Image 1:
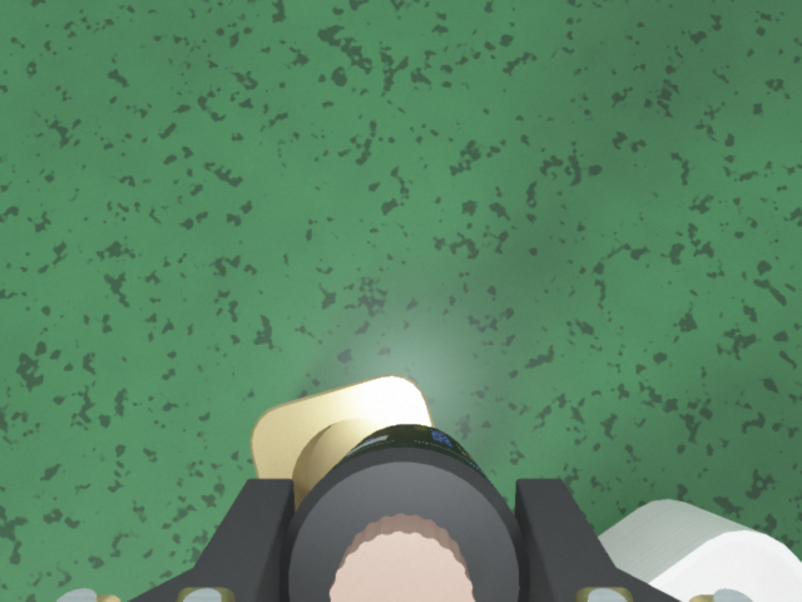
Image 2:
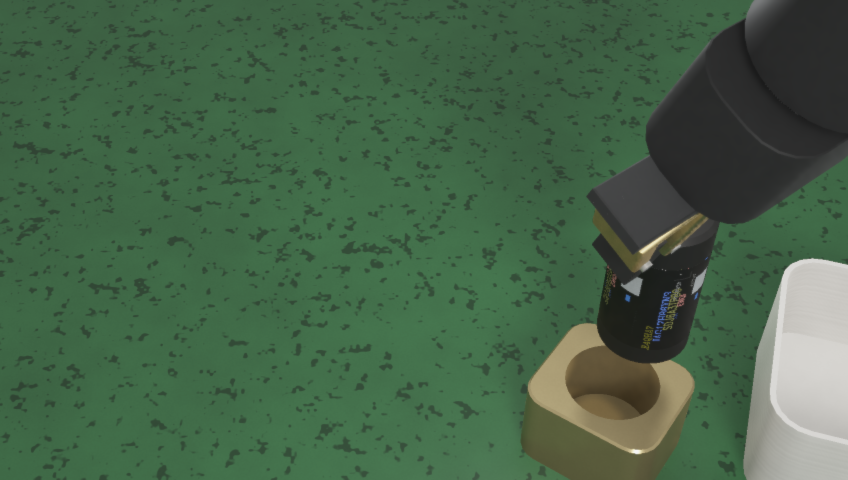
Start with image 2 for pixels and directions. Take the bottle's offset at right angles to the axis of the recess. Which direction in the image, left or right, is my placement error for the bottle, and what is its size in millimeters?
Right, 7.2 mm
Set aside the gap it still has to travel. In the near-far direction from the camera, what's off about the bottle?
It's too far from the camera.
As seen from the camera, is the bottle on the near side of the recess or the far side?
far
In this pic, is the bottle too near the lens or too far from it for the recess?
Too far
